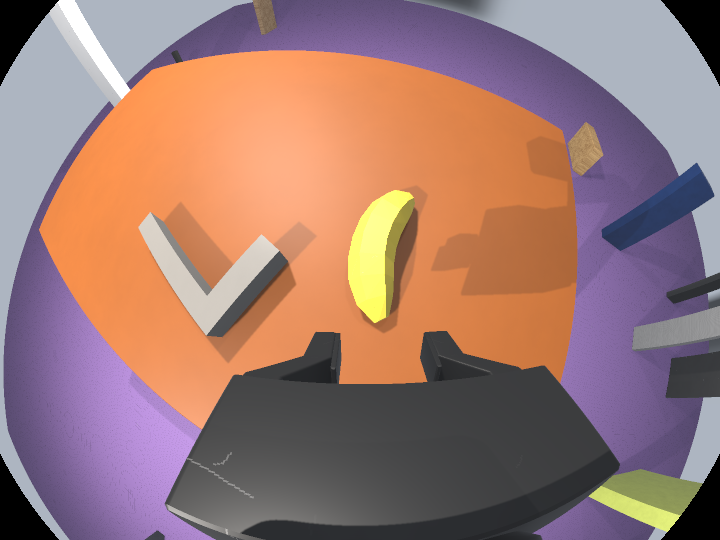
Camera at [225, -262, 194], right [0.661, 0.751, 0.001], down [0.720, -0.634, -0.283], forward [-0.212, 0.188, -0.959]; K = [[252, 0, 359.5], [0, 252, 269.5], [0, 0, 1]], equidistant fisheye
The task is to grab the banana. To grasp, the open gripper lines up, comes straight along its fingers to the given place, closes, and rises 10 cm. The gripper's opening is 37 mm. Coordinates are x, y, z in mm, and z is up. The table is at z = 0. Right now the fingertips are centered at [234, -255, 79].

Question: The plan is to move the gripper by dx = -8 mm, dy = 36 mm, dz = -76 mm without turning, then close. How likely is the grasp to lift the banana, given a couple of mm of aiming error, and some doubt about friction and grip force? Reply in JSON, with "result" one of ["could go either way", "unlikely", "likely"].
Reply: {"result": "unlikely"}

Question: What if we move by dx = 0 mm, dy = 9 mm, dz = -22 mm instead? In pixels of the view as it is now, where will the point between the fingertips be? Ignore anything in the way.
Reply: [391, 334]

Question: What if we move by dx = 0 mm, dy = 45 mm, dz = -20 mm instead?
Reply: [437, 290]

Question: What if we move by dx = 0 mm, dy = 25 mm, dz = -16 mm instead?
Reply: [413, 314]

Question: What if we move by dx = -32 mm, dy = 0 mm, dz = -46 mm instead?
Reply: [342, 308]
